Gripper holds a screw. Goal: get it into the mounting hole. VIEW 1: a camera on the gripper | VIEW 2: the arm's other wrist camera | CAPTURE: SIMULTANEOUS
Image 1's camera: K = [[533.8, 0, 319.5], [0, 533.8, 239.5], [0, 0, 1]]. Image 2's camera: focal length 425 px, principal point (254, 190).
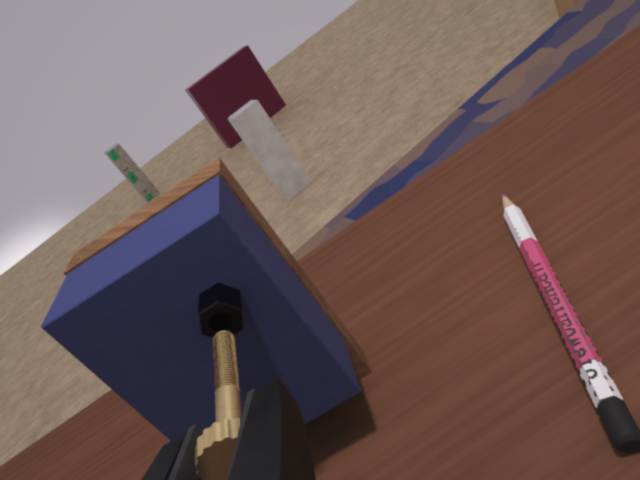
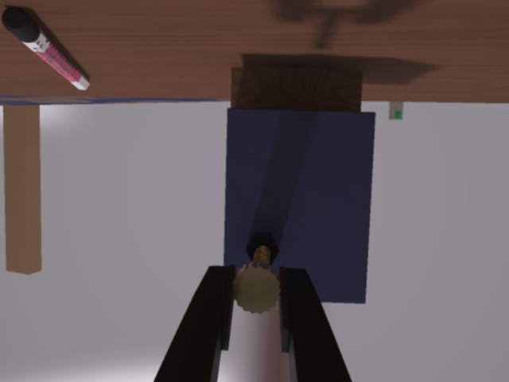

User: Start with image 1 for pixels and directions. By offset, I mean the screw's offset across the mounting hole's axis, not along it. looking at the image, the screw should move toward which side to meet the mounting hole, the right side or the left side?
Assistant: the left side
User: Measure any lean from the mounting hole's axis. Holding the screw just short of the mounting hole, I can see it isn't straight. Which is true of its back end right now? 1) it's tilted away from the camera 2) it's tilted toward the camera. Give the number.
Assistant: 2
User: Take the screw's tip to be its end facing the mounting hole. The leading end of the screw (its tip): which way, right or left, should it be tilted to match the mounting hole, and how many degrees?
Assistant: Right, 2°
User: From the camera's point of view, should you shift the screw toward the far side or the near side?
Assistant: The near side
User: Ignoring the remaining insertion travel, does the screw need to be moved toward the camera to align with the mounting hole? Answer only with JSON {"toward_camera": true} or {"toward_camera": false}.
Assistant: {"toward_camera": true}
